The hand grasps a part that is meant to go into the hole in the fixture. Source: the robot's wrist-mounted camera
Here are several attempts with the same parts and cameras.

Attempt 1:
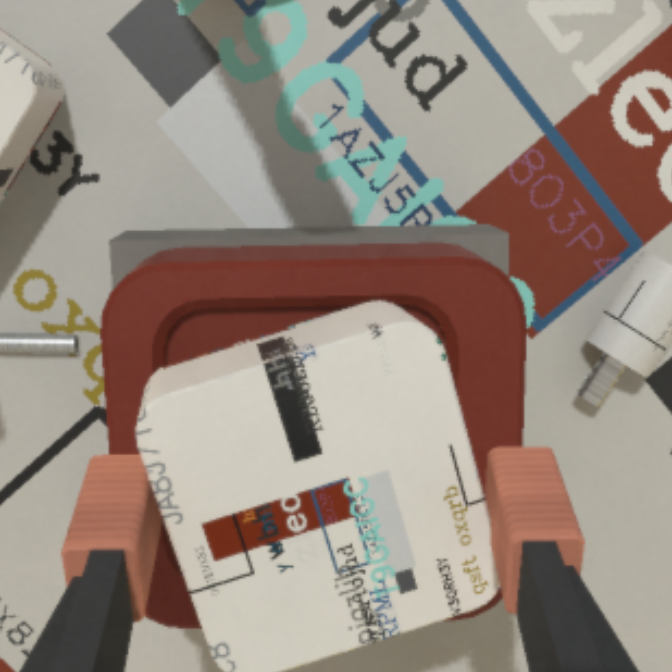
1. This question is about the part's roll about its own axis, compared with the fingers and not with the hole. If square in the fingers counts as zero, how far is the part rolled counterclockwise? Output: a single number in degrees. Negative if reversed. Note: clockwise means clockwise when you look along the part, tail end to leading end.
15.5
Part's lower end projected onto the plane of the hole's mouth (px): (308, 445)
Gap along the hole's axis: 1.11 cm

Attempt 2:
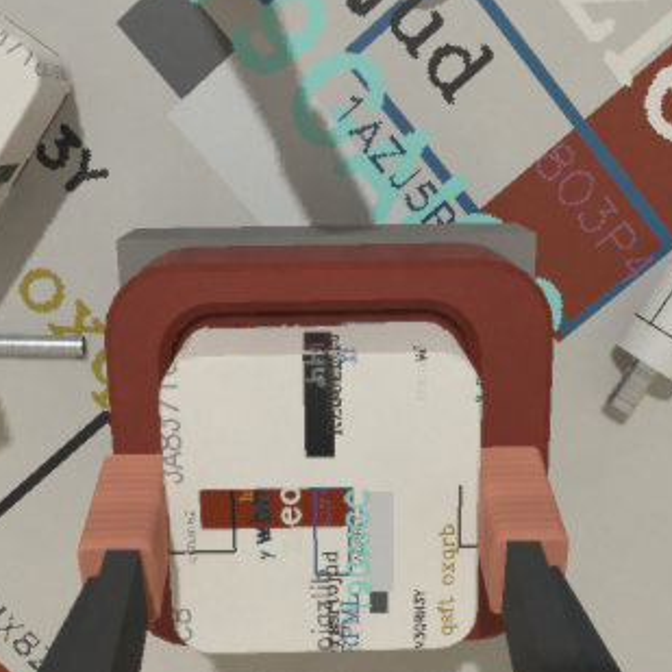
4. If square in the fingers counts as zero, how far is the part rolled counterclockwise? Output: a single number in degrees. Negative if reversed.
0.0
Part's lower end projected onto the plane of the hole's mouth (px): (322, 458)
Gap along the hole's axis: 0.01 cm

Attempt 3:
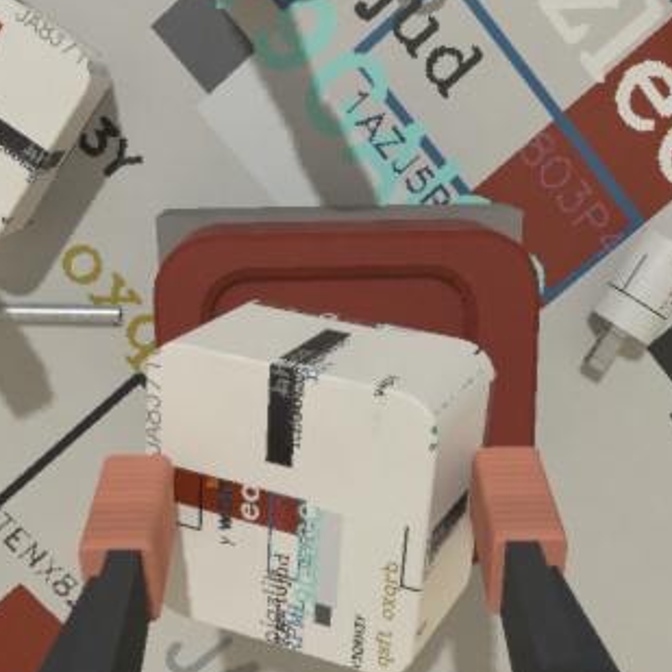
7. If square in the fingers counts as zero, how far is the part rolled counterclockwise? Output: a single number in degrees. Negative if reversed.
-4.9
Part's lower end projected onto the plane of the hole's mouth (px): (342, 403)
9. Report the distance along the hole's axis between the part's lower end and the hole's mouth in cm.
Hard to tell from nearly end-on: probably 2.00 to 4.40 cm. A look from the side would settle it.

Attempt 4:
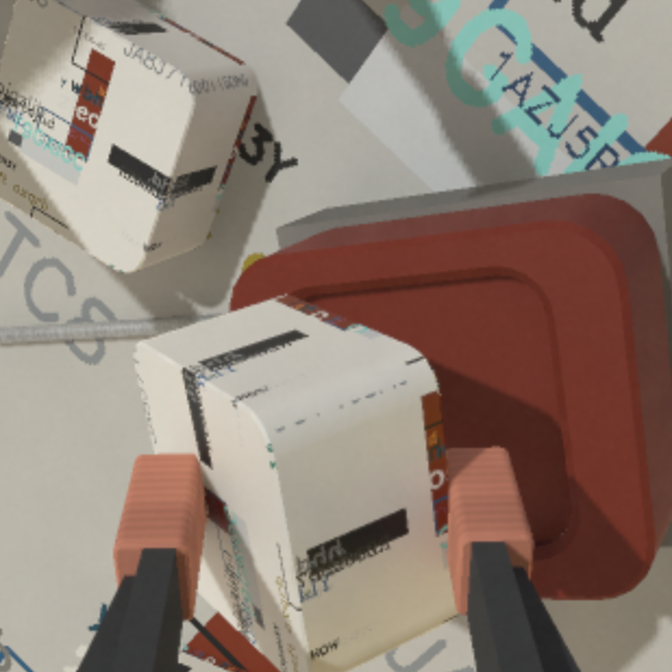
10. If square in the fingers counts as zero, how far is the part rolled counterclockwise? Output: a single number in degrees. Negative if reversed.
13.3
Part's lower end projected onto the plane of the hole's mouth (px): (418, 407)
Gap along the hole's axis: 2.40 cm

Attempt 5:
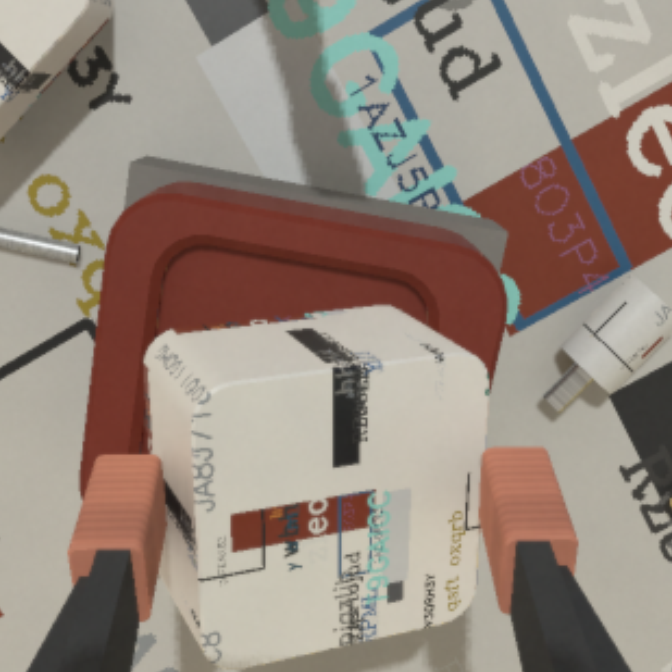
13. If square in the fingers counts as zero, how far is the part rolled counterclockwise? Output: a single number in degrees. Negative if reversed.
-1.2
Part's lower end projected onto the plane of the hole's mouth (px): (288, 409)
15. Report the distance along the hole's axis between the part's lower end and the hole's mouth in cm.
Hard to tell from nearly end-on: probably 1.10 to 3.40 cm. A look from the side would settle it.

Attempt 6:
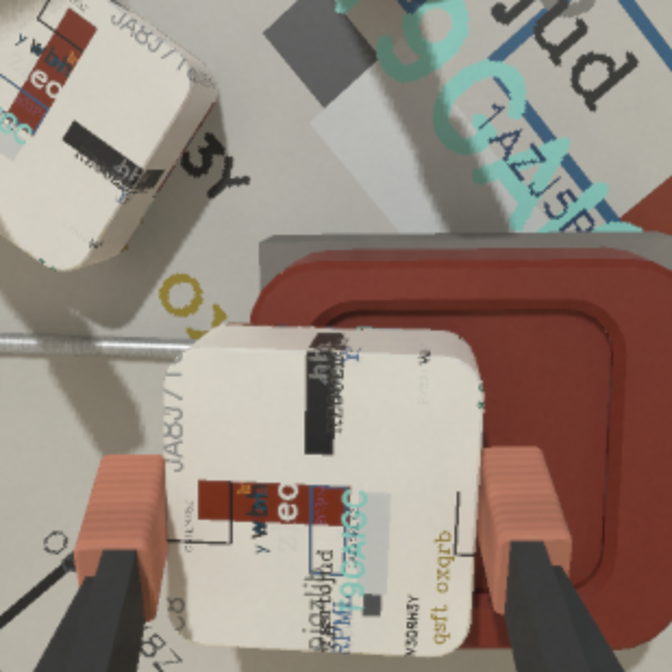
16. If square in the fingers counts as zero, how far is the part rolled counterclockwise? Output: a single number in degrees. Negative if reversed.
-2.4
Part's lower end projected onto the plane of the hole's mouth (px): (333, 461)
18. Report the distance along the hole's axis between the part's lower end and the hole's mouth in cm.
Hard to tell from nearly end-on: probably 0.00 to 0.80 cm. A look from the side would settle it.

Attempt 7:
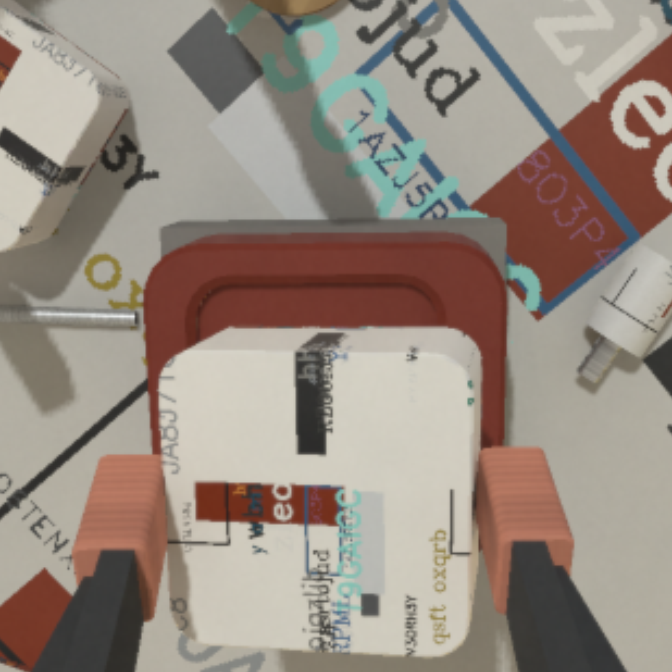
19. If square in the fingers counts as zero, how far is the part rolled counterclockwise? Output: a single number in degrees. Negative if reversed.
-0.2
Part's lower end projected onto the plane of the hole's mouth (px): (356, 404)
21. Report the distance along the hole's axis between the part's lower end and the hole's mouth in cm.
Hard to tell from nearly end-on: probably 3.10 to 5.60 cm. A look from the side would settle it.

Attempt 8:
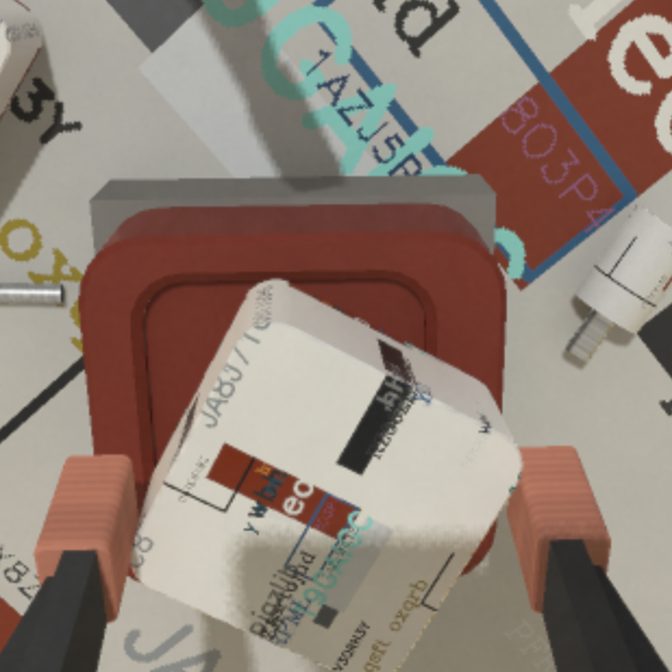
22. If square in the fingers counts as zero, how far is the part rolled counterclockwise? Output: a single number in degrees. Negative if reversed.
-29.2
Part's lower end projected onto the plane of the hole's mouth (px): (319, 420)
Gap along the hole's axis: 1.42 cm
